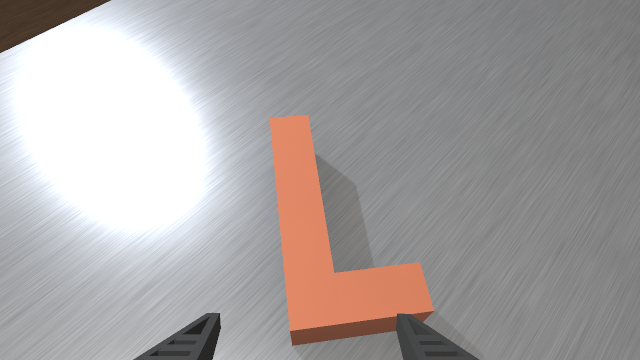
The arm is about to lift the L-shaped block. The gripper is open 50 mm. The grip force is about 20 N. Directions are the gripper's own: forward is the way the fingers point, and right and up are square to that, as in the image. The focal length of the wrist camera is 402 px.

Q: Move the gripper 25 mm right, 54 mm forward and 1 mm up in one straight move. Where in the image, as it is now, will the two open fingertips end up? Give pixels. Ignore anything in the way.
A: [310, 236] and [430, 237]

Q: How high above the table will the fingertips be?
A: 57 mm

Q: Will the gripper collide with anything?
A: No

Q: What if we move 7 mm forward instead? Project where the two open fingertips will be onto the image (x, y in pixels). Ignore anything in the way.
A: [225, 305] and [391, 306]

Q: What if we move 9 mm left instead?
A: [189, 320] and [365, 321]

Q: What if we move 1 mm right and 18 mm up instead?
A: [220, 264] and [405, 266]

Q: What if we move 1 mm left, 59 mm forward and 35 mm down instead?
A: [250, 304] and [361, 305]

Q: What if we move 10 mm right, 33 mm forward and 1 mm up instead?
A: [268, 261] and [407, 262]

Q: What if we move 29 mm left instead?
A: [117, 320] and [296, 320]

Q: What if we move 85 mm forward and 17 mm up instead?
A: [257, 176] and [363, 177]
